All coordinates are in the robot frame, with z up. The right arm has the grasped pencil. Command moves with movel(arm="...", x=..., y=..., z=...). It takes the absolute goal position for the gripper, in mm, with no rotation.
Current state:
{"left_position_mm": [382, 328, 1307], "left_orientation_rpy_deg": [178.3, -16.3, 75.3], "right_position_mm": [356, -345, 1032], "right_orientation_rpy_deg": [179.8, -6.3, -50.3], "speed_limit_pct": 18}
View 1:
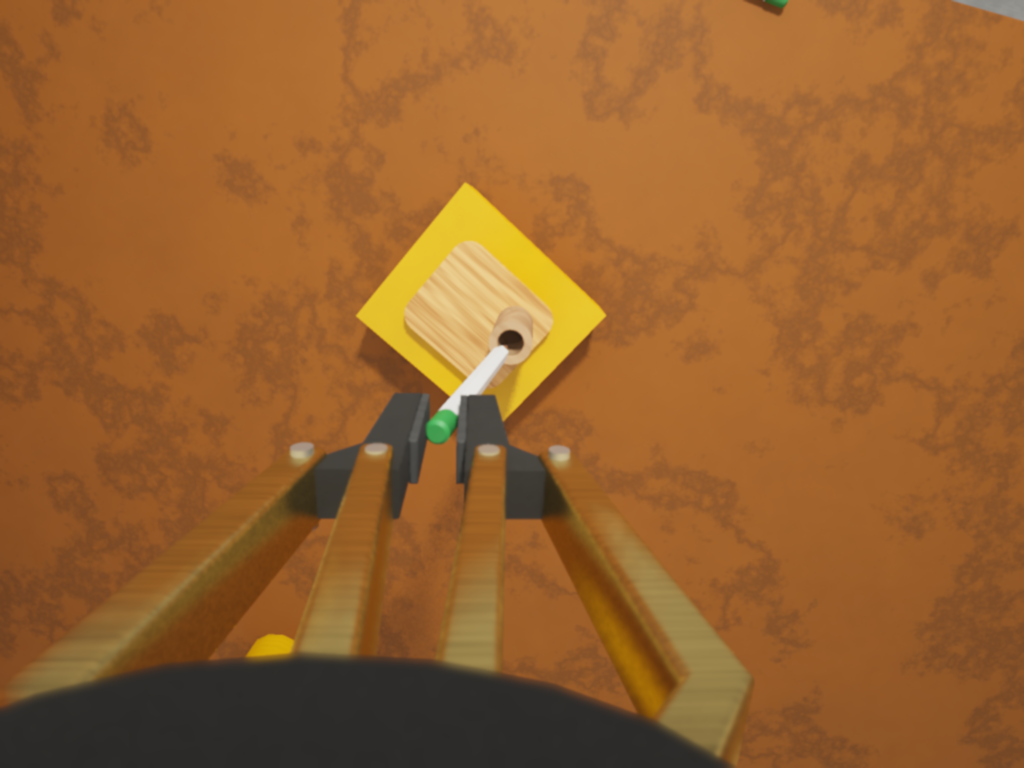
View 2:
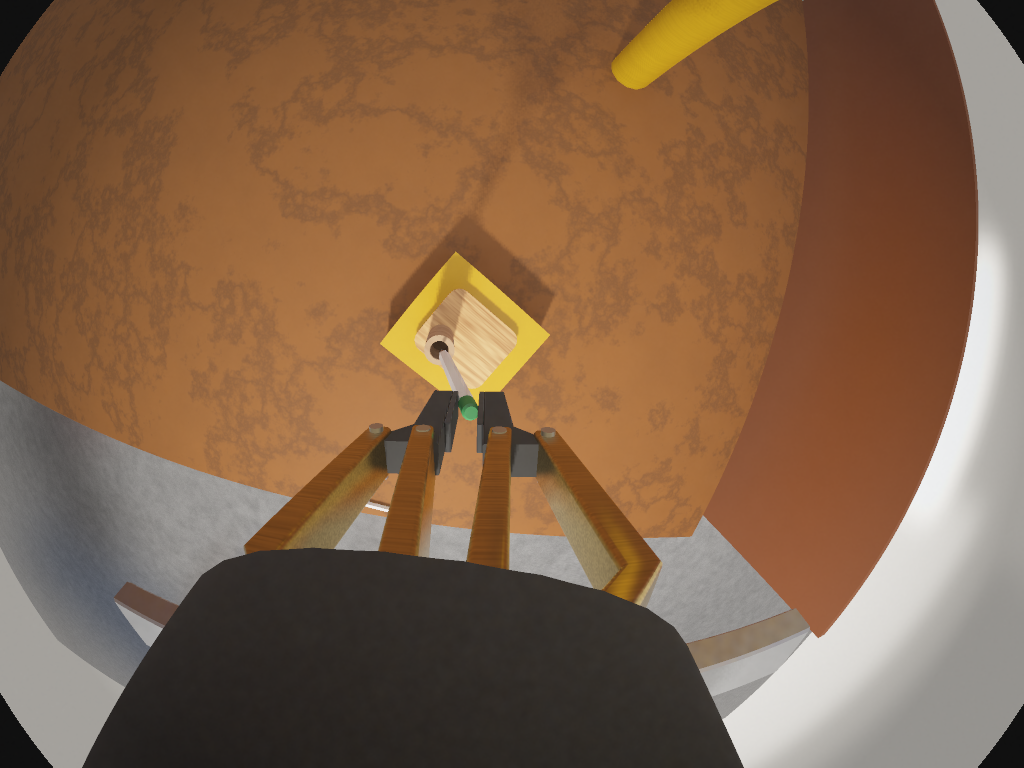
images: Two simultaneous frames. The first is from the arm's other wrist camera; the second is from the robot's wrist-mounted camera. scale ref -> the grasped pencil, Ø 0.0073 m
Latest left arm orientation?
[178.3, -16.3, 75.3]
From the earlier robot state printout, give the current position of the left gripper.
[382, 328, 1307]
